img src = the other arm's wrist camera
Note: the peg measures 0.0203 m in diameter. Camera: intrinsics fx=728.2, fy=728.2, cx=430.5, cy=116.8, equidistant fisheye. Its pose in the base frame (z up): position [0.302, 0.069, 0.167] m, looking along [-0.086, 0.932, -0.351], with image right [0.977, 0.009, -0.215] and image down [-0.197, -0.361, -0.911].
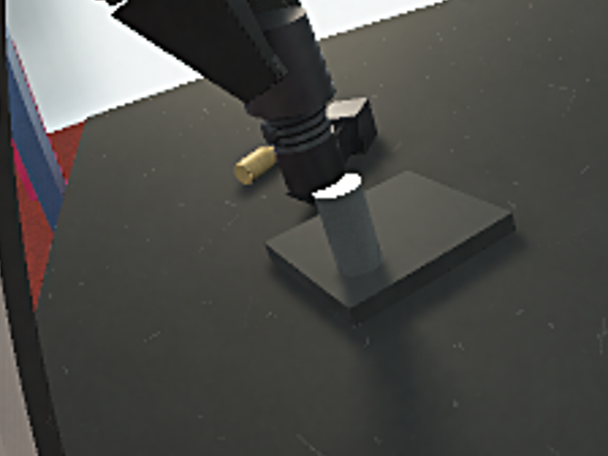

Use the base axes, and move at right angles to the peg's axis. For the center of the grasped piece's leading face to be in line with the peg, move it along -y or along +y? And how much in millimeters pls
Can't tell exactly from this view: probably between 4 mm +y and 15 mm +y. I'd look again from closer, or from another side.
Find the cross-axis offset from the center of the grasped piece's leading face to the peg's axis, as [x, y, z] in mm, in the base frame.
[5.0, 6.5, 0.0]
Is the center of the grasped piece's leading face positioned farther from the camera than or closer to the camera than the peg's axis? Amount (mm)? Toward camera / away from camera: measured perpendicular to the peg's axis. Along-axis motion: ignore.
Hard to tell from this view: somewhere between 13 mm closer and 1 mm closer. A closer look or another angle would help.
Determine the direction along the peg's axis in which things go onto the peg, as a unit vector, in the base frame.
[0.00, 0.00, -1.00]
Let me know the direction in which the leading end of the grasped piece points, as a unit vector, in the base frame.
[0.04, 0.01, -1.00]
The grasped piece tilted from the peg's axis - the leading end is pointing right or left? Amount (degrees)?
right, 2 deg
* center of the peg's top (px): [336, 185]
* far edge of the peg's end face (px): [333, 176]
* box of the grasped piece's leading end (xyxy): [287, 164, 347, 195]
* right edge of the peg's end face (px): [360, 178]
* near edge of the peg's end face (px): [339, 195]
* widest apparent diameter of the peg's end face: 50 px
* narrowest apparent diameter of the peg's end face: 20 px
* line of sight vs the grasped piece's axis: 67 deg
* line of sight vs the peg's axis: 66 deg
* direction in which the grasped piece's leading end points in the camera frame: [0.25, 0.90, 0.35]
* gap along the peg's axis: 7 mm
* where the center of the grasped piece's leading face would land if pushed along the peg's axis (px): [322, 195]
